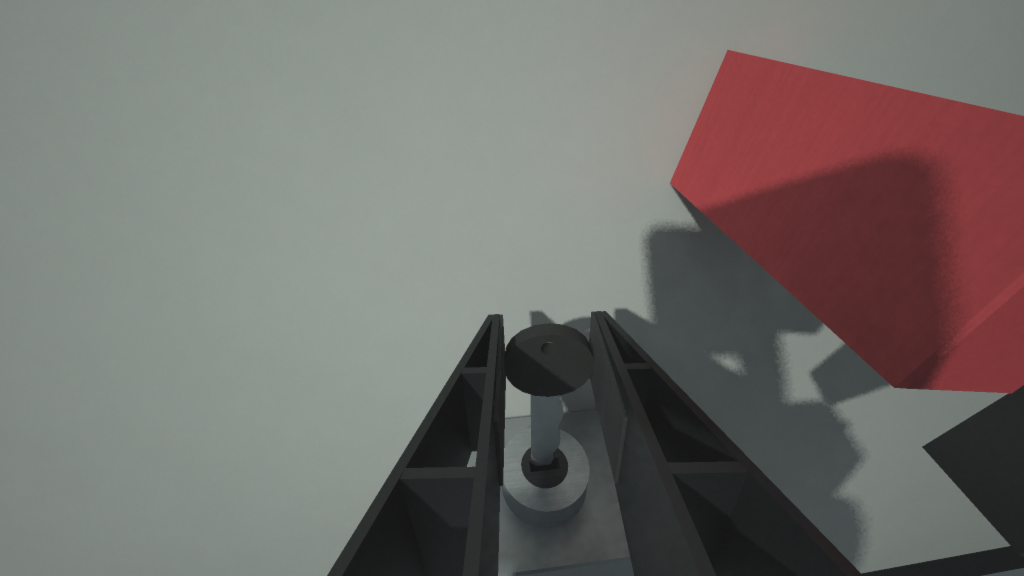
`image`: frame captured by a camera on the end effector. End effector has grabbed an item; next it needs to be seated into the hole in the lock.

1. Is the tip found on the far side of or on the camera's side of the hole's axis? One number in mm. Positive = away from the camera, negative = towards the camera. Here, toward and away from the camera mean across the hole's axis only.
-0.8
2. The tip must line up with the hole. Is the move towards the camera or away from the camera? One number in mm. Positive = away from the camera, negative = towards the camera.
0.8
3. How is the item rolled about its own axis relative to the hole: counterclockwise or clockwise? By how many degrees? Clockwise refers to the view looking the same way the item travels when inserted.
Clockwise, 6.3°
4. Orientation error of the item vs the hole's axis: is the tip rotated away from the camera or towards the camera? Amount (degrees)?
Towards, 0.9°
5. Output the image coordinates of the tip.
(545, 460)
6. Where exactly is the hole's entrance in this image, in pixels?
(544, 464)
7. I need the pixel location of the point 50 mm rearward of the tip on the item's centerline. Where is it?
(549, 338)
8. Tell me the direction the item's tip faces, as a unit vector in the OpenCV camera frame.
[0.03, 0.81, 0.59]
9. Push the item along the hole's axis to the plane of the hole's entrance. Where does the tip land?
(545, 467)
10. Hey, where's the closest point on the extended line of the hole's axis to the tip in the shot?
(544, 457)
